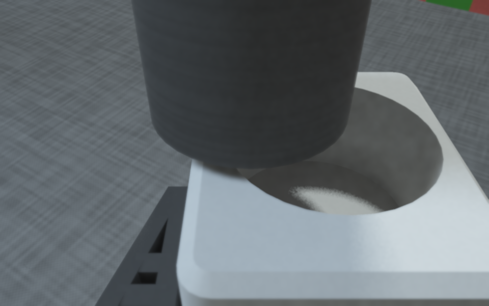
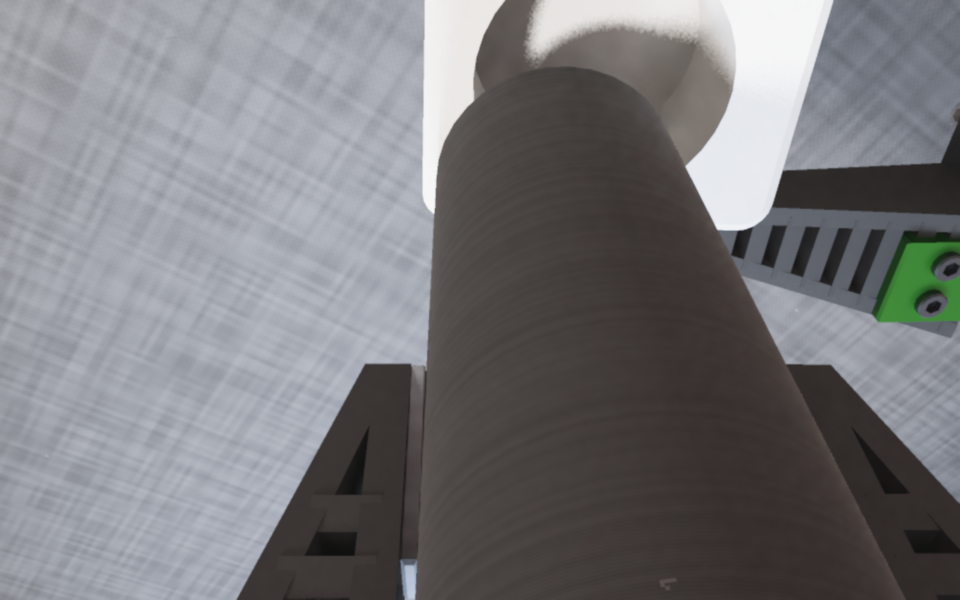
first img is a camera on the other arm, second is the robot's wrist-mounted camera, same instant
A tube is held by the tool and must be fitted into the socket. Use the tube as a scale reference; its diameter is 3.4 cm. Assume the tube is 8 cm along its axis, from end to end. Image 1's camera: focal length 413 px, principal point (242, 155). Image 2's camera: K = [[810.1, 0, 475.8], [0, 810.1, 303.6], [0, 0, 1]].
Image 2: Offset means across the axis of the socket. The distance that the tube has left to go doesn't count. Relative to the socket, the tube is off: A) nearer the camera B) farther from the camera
B
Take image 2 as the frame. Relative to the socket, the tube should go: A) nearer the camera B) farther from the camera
A
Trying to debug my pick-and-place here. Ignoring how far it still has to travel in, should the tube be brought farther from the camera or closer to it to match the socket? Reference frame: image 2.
Closer
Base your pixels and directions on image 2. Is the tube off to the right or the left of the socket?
It's off to the left.
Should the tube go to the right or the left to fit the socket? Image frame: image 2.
It should go to the right.
